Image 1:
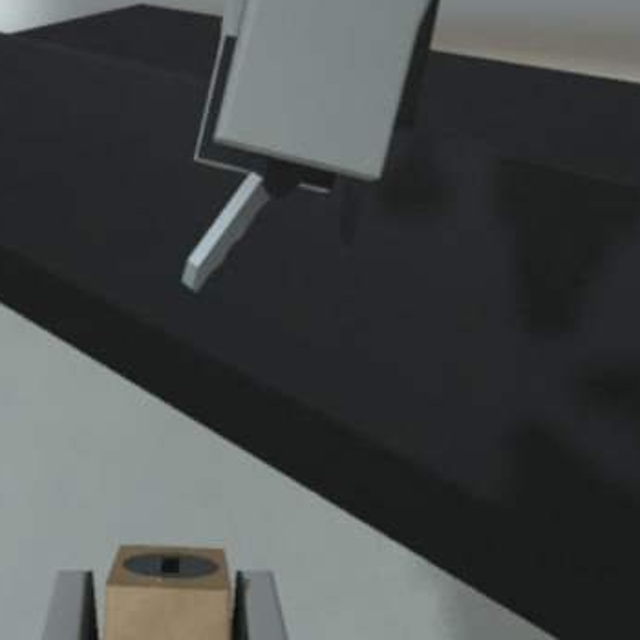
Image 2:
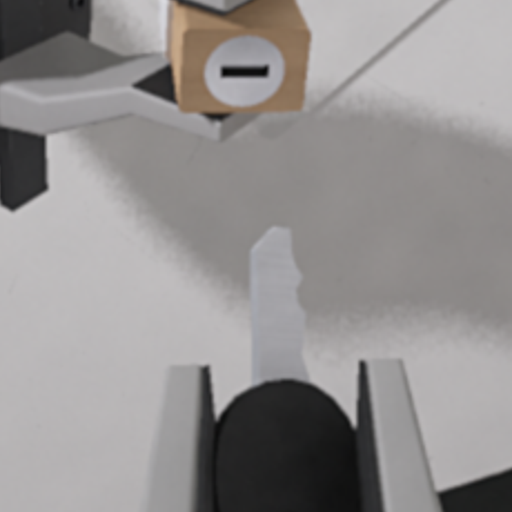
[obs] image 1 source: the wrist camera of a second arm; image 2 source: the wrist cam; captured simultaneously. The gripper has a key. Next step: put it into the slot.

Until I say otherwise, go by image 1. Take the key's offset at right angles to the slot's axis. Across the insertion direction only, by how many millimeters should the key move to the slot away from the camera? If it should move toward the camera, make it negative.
+0.9 mm

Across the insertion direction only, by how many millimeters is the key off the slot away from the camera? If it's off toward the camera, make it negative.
-0.9 mm

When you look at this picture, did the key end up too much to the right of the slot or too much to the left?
right

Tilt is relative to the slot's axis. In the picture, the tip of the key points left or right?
left

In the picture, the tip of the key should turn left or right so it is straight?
right

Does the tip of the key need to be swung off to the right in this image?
Yes.

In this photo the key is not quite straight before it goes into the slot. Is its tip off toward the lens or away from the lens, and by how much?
Away from the lens, 5°

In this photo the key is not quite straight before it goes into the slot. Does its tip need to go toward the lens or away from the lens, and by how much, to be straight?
Toward the lens, 5°
